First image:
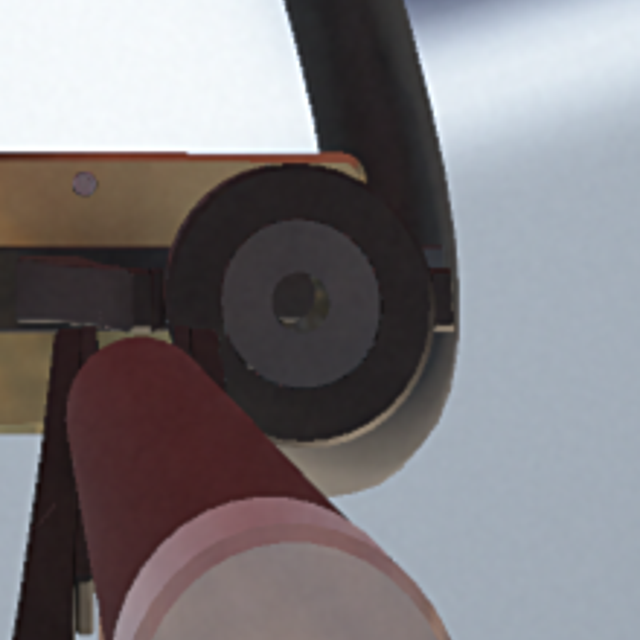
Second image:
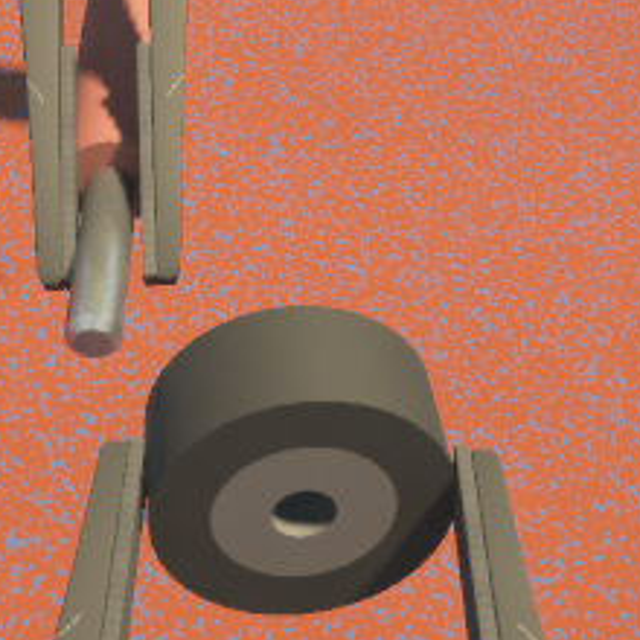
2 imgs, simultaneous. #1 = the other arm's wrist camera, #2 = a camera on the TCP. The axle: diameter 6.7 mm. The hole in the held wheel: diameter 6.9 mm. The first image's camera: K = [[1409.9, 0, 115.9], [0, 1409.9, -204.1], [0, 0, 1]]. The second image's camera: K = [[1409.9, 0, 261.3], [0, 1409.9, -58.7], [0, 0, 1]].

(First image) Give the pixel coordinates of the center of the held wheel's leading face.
[300, 302]
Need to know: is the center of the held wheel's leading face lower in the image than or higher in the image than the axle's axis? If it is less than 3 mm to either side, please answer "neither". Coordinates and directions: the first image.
higher
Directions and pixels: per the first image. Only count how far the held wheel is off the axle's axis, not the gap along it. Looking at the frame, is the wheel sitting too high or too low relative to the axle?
Too high
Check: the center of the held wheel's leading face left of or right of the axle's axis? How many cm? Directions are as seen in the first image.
2.16 cm right
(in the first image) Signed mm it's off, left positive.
-21.6 mm
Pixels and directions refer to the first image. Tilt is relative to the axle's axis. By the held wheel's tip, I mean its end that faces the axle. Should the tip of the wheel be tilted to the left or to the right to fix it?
The tip should be tilted to the right.
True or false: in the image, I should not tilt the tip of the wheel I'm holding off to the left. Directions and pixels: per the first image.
True
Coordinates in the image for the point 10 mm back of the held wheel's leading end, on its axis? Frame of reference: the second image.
[299, 481]
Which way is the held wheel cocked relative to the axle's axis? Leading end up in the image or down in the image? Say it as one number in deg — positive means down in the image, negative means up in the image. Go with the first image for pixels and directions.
0
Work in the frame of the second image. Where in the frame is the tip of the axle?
[92, 343]
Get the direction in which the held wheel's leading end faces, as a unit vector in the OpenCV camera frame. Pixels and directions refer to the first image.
[-0.02, -0.26, -0.97]
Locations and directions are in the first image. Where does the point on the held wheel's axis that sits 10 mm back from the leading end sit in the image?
[291, 295]
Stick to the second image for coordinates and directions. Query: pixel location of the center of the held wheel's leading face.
[288, 409]
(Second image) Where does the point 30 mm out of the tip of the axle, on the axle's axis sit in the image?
[65, 581]
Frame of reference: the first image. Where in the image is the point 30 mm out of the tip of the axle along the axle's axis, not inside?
[105, 347]
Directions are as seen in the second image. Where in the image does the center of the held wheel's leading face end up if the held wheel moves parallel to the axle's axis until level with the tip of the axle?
[287, 392]
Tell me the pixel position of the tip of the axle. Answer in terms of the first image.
[120, 375]
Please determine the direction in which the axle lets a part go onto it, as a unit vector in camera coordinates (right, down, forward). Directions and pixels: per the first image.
[0.06, -0.27, -0.96]
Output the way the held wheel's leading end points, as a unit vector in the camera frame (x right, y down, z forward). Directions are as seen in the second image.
[-0.10, -0.48, 0.87]
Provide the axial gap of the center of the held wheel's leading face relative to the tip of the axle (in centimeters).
0.25
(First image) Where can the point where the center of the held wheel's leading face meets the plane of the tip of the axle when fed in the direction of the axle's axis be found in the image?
[304, 304]
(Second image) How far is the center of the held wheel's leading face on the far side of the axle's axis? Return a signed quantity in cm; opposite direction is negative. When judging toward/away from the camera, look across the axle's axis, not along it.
+0.68
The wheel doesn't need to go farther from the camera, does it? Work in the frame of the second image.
No, it doesn't.
